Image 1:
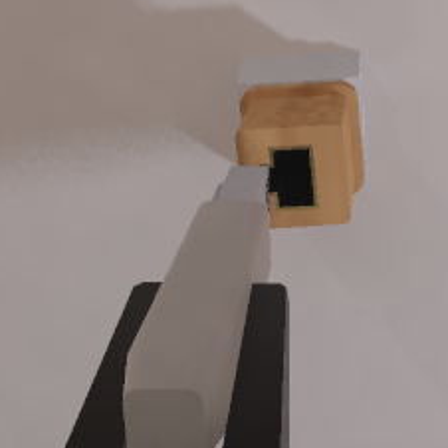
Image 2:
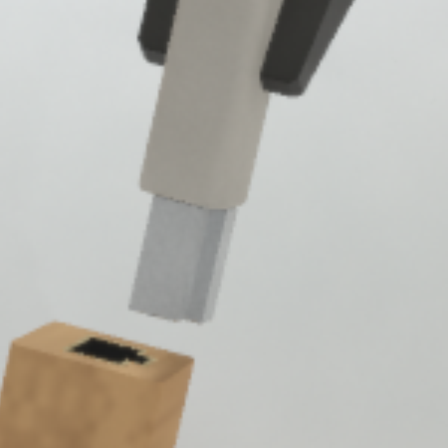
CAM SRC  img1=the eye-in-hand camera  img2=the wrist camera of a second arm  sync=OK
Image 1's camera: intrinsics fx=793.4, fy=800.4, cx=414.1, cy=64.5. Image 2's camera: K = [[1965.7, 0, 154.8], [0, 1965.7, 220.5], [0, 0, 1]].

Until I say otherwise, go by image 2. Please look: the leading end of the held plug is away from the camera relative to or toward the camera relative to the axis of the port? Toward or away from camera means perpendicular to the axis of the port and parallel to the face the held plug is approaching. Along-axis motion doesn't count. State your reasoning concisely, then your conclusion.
Image 2: tip at (166,311), port at (105,350)
Image 1: tip at (251,194), port at (293,178)
Let g be the gap along the axis, d the offset away from image 2's camera, and s the offset to the right in image 2
s ≈ 6.5 mm
In image 2 it looks 6.5 mm out along the axis: 0.98 g + 0.2 d = 6.5
In image 1 it looks 4.7 mm out along the axis: 0.46 g + 0.76 d + 0.47 s = 4.7
Solving: g = 7.1 mm, d = -2.1 mm
Answer: toward

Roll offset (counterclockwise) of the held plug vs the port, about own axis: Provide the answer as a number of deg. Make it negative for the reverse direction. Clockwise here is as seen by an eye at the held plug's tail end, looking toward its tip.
-5

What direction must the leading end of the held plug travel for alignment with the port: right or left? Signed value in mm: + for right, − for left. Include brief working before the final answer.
Tip at (166,311), port at (105,350)
Gap along the axis ≈ 7.1 mm
Pushed straight in, it lands at (154,364)
Its miss has a component of 50.9 px right
Scale that way ≈ 7.79 px/mm
Offset = 50.9 / 7.79 = 6.5 mm
Answer: -6.5
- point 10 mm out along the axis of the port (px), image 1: (287,203)
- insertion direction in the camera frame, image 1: [-0.02, -0.31, 0.95]
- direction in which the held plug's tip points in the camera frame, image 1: [-0.02, -0.31, 0.95]
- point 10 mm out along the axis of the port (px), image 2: (122,275)
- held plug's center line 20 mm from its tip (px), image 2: (200,158)
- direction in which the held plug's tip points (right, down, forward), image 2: [-0.21, 0.97, 0.13]
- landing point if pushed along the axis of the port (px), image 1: (257,177)
